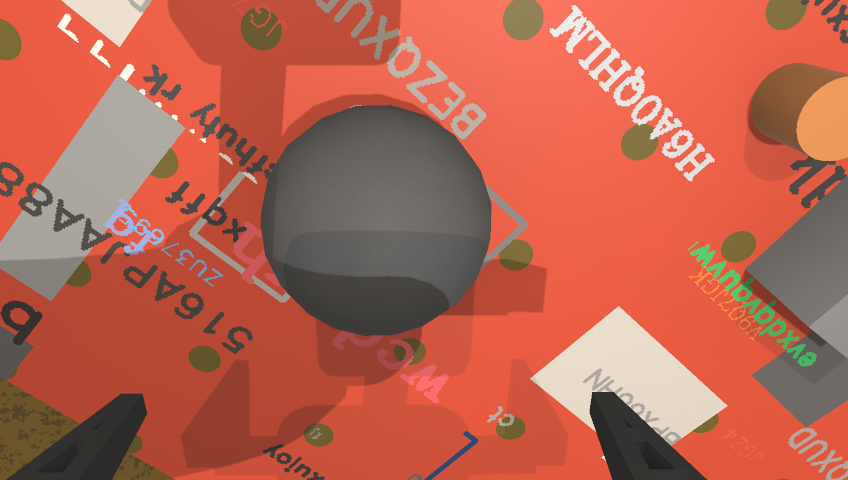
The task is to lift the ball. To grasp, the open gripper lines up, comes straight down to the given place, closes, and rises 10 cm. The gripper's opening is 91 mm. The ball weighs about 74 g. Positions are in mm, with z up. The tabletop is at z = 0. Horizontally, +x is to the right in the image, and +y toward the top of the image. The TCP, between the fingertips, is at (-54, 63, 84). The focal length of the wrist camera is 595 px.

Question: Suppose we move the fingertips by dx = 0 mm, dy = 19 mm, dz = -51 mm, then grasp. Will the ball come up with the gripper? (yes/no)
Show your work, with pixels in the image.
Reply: Open fingertips: (211, 221) and (548, 221)
Their height above the table: 33 mm
Way in: clear.
The fingers overlap it by 29 mm from their tips.
Width at the pads: 60 mm
Once gripped, the pads press on it about 10° from head-on.
Weight: about 74 g
Center of mass: (377, 221), 2 mm horizontally from the middle of where it's gripped
The pads can hold that.
Answer: yes

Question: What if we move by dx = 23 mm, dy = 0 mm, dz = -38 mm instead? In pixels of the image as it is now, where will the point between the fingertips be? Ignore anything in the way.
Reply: (467, 306)

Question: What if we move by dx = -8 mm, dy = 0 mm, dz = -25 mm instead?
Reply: (342, 334)

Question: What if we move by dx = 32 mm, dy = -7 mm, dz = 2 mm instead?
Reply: (523, 432)

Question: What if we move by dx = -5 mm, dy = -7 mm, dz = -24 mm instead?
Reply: (355, 360)
